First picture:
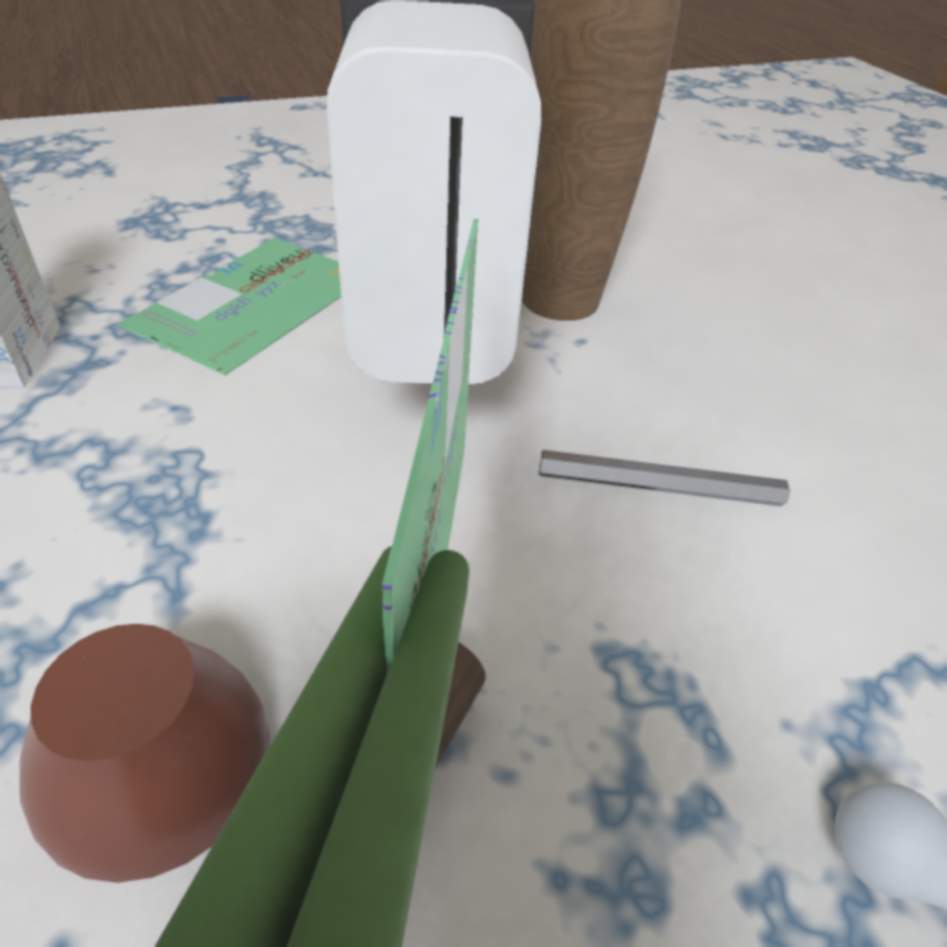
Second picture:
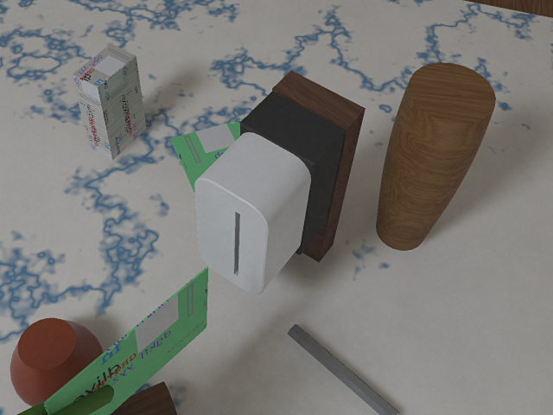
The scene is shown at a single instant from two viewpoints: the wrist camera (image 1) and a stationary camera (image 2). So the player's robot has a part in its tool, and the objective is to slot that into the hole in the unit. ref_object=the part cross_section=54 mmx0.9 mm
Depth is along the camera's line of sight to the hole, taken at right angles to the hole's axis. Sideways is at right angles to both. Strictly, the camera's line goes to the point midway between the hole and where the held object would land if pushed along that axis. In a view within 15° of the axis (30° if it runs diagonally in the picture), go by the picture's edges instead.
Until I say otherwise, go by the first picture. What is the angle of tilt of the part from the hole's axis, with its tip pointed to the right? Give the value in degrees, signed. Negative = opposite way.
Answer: 7
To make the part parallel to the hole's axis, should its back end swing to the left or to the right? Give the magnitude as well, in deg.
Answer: right, 7°
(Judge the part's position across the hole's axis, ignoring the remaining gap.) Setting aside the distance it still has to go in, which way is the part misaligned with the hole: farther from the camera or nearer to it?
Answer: Farther
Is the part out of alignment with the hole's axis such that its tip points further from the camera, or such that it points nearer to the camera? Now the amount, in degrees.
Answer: further, 4°
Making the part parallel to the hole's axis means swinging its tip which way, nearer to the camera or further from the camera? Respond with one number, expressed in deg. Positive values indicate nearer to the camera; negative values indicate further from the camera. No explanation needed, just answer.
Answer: 4
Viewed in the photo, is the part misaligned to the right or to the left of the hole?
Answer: Right
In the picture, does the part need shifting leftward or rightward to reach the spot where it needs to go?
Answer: It needs shifting leftward.
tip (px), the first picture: (468, 349)
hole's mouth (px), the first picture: (451, 249)
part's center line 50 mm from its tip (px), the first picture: (434, 522)
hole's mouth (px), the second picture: (236, 246)
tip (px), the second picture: (207, 298)
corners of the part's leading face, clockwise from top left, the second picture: (207, 267), (208, 269), (206, 325), (205, 324)
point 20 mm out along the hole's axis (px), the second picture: (211, 275)
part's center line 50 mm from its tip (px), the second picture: (124, 370)
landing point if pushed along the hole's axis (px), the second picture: (242, 258)
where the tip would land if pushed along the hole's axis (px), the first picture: (466, 278)
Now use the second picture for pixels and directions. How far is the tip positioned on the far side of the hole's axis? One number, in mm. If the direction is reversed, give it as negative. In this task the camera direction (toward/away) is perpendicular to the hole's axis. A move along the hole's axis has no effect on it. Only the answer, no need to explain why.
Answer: 5
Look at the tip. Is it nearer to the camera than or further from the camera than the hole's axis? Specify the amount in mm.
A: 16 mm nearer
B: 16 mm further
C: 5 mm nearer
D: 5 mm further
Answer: D
